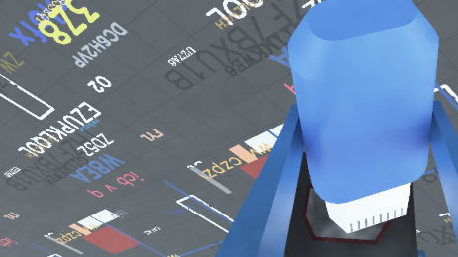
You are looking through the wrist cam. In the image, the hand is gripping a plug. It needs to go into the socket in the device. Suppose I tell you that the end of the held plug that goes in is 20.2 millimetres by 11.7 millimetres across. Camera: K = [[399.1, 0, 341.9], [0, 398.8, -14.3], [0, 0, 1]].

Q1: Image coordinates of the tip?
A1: (368, 200)
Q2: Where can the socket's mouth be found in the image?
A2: (346, 213)
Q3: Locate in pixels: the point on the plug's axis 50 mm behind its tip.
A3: (362, 43)
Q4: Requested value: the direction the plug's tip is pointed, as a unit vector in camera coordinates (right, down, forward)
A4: [0.06, 0.84, 0.54]
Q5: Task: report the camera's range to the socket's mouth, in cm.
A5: 11.6 cm
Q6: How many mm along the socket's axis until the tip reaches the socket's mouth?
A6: 5.7 mm
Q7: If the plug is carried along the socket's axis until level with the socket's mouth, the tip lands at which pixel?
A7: (369, 213)
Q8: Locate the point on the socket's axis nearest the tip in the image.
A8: (345, 200)
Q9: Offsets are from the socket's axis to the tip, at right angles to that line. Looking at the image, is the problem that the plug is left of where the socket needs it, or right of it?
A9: It's right of it.
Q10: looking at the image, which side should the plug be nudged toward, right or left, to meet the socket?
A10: left
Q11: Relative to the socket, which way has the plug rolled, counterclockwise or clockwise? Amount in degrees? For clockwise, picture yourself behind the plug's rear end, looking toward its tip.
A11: counterclockwise, 21°
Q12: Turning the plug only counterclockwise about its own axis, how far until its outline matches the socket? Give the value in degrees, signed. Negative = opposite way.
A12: -21
